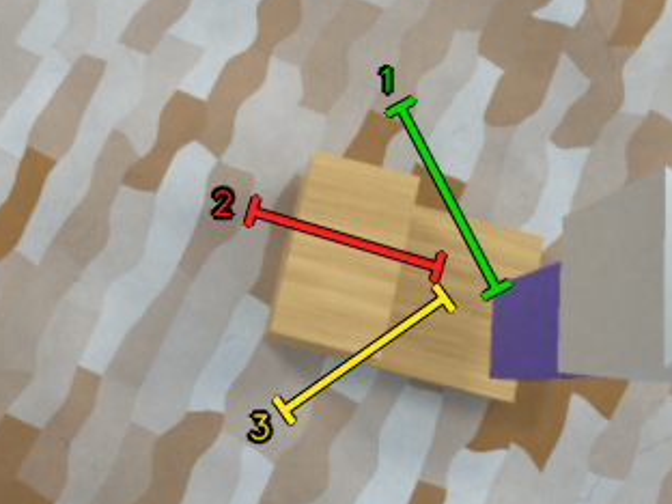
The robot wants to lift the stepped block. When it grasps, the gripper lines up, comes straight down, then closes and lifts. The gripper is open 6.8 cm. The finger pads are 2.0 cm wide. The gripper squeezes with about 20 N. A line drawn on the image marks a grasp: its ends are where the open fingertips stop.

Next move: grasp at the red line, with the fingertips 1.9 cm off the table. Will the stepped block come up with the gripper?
Yes
